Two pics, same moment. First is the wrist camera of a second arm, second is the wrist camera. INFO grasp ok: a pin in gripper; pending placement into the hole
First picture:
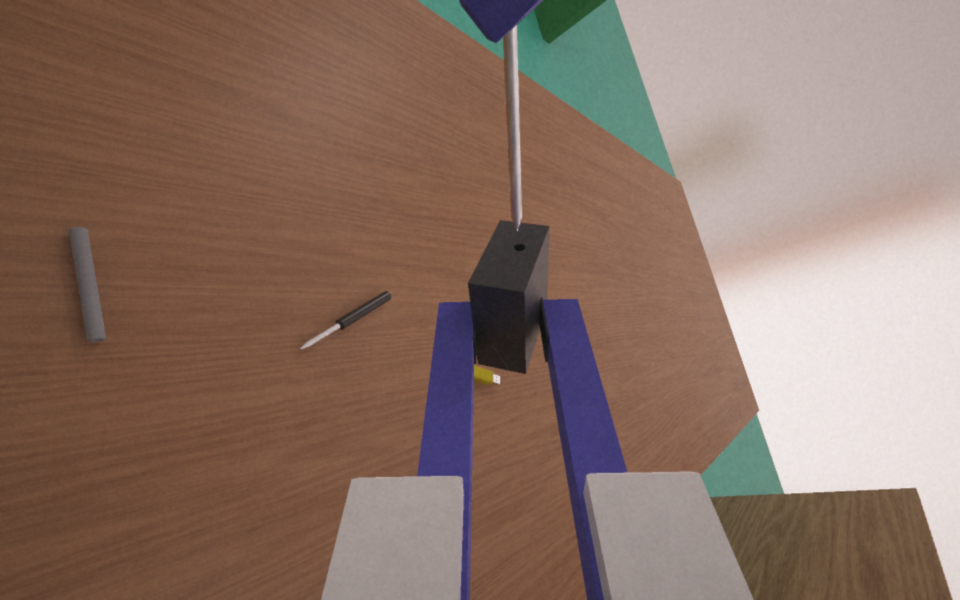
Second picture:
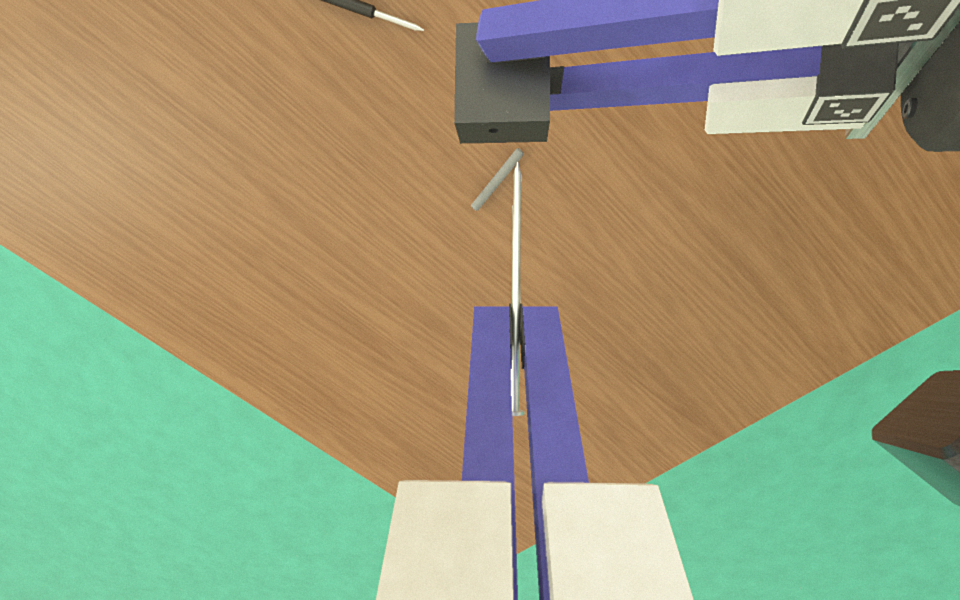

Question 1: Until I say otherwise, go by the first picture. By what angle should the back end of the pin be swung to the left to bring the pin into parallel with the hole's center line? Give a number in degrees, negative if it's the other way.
0
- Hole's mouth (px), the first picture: (519, 247)

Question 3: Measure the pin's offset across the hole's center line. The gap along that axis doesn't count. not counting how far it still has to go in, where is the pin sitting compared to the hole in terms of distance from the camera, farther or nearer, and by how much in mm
nearer, 7.8 mm

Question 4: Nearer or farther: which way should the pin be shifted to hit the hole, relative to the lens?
Farther
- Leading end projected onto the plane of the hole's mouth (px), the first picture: (517, 265)
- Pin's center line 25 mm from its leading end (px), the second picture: (516, 241)
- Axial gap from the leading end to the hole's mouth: 11.0 mm
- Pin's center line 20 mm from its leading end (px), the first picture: (514, 153)
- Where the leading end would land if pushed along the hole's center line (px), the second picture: (517, 127)

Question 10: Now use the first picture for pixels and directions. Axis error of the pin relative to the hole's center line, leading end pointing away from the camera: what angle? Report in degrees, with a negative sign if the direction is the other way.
-1
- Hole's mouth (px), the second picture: (493, 130)
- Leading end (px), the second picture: (517, 162)
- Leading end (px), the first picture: (516, 230)
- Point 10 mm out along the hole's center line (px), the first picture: (518, 216)
